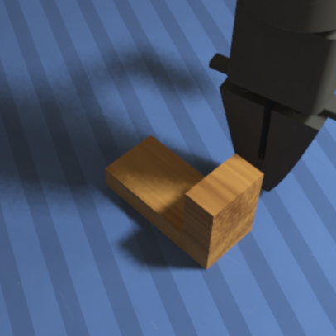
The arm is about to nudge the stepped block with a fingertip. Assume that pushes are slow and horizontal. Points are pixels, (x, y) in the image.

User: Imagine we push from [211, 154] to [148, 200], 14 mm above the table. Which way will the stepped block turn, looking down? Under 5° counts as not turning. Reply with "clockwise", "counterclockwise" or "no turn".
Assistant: counterclockwise
